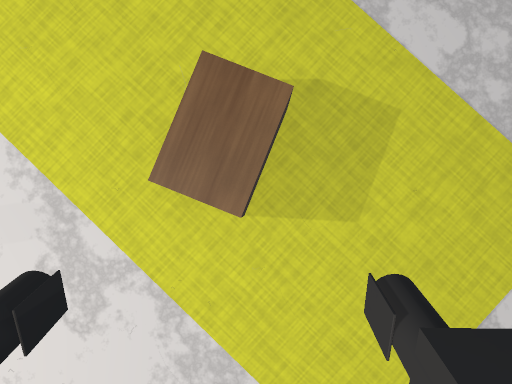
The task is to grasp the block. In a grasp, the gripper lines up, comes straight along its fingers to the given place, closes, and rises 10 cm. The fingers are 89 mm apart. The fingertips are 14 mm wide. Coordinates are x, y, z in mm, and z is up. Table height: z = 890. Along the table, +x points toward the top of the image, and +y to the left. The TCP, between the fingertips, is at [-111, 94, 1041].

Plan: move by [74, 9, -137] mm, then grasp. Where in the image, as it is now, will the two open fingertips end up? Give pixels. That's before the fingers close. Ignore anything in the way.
[168, 139] and [289, 140]

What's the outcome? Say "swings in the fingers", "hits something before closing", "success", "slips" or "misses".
success

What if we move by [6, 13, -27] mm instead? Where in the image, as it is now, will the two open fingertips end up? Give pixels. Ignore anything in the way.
[74, 255] and [307, 257]

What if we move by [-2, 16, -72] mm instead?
[117, 257] and [288, 259]

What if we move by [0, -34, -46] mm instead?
[205, 262] and [408, 264]

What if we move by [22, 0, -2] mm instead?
[71, 214] and [362, 216]

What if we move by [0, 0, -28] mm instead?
[109, 271] and [341, 273]

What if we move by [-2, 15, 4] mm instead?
[0, 302] and [316, 305]
